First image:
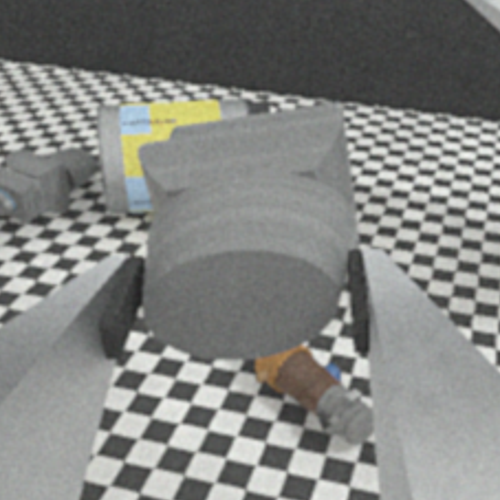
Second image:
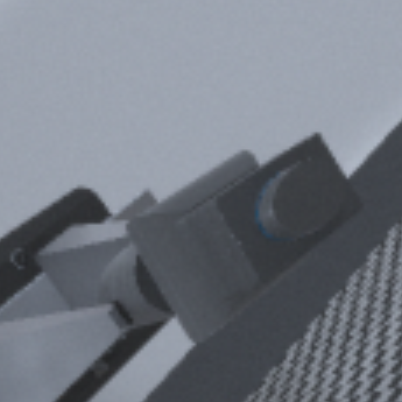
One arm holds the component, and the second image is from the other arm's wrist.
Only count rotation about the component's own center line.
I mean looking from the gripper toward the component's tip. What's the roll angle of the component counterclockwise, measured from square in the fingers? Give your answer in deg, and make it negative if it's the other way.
7
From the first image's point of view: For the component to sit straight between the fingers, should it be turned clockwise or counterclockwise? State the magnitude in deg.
clockwise, 7°
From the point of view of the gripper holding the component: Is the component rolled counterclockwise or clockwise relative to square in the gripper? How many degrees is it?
counterclockwise, 7°
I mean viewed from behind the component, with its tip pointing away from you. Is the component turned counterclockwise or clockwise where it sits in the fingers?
counterclockwise
